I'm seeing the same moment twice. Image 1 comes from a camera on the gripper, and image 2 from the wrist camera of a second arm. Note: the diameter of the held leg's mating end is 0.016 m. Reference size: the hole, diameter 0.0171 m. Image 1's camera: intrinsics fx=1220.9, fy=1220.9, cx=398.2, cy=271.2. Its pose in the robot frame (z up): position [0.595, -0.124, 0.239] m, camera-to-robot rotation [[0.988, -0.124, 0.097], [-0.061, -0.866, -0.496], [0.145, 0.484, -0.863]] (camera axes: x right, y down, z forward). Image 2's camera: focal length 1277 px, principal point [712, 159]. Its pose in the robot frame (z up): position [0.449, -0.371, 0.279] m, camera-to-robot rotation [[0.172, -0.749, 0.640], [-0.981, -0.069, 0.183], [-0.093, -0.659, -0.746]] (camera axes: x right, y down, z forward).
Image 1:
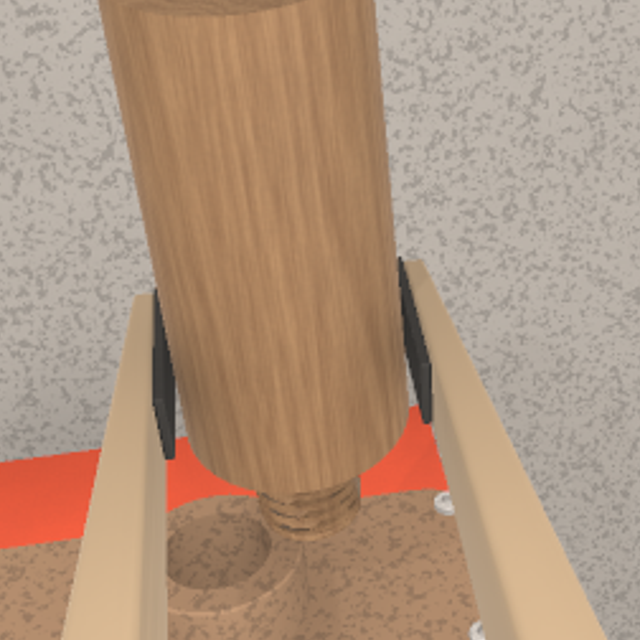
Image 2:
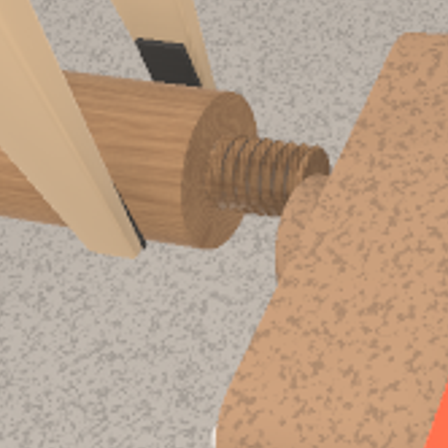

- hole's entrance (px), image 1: [216, 549]
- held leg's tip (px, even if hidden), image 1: [311, 504]
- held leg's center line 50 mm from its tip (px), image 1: [273, 239]
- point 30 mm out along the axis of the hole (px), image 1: [187, 390]
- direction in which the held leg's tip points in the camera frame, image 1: [0.06, 0.80, 0.60]
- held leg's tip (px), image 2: [315, 184]
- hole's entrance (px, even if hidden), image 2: [310, 244]
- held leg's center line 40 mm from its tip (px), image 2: [126, 157]
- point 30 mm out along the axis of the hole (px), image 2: [168, 231]
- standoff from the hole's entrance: 5.4 mm
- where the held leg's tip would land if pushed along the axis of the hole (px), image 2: [340, 186]
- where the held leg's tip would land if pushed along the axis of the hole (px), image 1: [314, 531]

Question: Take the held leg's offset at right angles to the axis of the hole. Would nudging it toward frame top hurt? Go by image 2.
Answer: Yes

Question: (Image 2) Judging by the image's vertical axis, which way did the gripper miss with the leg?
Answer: Up

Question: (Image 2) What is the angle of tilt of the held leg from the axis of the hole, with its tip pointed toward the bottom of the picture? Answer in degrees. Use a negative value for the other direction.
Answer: 3

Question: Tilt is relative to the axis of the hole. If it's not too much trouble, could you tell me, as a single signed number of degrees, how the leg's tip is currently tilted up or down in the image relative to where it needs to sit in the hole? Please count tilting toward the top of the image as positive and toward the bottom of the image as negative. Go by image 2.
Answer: -3°

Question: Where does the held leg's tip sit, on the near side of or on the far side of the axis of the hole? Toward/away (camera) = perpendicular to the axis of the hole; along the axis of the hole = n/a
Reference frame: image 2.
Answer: far side

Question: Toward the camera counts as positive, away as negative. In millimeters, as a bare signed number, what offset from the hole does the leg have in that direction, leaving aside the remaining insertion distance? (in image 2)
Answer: -10.0

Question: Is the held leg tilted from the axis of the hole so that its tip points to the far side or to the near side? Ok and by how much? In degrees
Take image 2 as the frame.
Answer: far side, 6°

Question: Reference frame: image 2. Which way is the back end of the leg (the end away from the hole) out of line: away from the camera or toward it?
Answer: Toward it
